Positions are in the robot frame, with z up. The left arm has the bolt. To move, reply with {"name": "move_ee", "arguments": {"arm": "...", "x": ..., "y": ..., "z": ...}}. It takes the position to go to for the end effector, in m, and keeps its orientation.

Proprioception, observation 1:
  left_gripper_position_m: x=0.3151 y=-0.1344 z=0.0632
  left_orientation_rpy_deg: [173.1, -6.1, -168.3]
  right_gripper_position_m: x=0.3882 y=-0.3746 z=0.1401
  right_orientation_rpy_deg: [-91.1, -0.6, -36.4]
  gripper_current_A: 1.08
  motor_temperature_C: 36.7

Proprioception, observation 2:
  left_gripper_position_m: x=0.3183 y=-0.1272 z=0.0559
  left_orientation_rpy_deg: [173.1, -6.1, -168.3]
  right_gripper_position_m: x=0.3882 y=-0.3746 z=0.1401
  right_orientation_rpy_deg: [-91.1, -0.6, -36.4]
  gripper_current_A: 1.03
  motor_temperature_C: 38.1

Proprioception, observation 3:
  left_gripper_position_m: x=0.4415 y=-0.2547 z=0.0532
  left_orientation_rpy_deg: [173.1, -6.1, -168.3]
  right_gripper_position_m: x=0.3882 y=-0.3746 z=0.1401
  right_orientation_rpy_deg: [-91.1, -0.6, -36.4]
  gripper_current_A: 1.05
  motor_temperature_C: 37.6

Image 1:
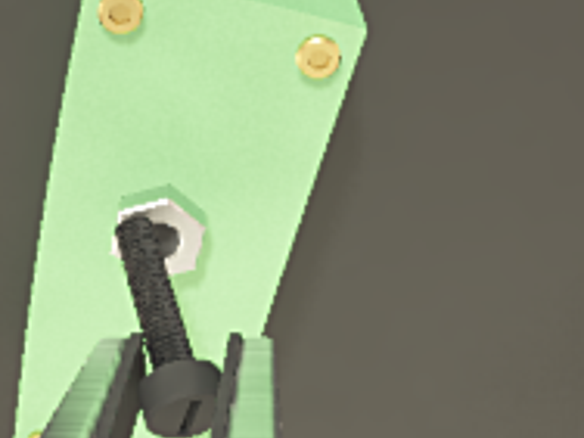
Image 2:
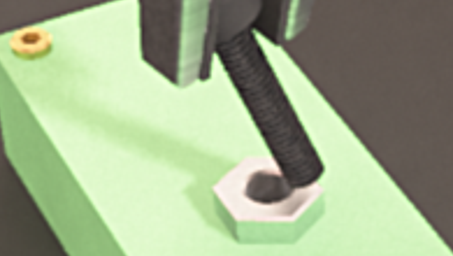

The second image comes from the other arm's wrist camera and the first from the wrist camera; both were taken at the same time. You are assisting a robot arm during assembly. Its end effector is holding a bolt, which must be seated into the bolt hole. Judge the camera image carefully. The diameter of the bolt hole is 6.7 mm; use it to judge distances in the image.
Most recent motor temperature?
37.6 C
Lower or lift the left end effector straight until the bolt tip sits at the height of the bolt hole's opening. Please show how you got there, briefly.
Now at x=0.4415 y=-0.2547 z=0.0532
Move by x=0.0000 y=0.0000 z=-0.0031
x: 0.4415 + 0.0000 = 0.4415
y: -0.2547 + 0.0000 = -0.2547
z: 0.0532 - 0.0031 = 0.0501
So: {"name": "move_ee", "arguments": {"arm": "left", "x": 0.4415, "y": -0.2547, "z": 0.0501}}
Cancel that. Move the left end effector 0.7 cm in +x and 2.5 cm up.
{"name": "move_ee", "arguments": {"arm": "left", "x": 0.4485, "y": -0.2547, "z": 0.0782}}
